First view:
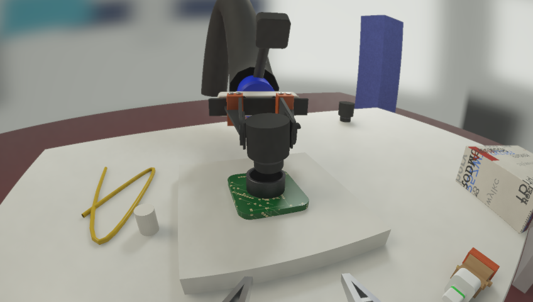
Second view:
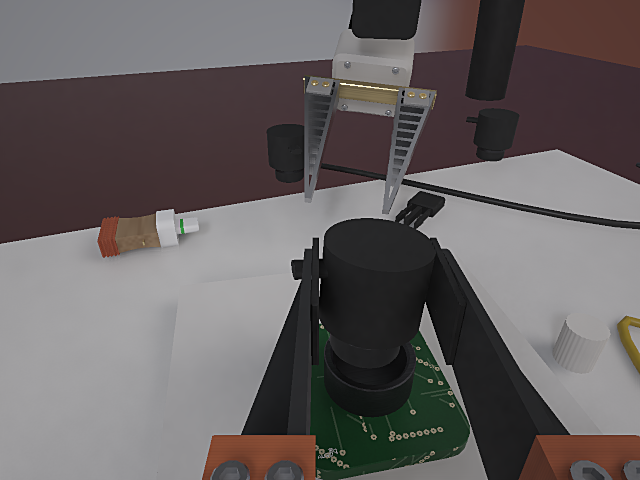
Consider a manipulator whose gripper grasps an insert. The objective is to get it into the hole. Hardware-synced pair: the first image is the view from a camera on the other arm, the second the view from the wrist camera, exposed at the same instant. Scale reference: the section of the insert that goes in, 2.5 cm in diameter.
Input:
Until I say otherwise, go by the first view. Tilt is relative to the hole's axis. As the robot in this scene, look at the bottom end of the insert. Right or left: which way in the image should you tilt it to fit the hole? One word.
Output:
left

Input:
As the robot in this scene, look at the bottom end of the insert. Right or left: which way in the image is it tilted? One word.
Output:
right

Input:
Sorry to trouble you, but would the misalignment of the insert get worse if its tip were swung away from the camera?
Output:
Yes

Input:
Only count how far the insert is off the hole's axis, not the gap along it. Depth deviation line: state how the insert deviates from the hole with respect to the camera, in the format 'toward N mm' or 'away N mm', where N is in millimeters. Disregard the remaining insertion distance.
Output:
away 1.8 mm

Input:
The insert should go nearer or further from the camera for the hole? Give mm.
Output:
Nearer, 1.8 mm.
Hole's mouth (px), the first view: (265, 173)
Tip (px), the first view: (268, 166)
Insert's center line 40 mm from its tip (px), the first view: (267, 121)
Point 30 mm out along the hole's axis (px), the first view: (266, 140)
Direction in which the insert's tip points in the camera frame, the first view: [0.04, 0.89, 0.45]
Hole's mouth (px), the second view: (369, 352)
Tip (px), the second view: (364, 343)
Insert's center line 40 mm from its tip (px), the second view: (378, 245)
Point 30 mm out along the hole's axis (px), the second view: (375, 288)
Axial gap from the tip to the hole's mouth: 0.61 cm
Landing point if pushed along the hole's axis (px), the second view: (363, 355)
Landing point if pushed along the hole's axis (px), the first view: (268, 172)

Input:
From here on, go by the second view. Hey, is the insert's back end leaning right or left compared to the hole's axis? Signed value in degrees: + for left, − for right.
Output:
-3

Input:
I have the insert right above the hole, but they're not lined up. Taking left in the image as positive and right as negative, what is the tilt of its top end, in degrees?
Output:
-3°
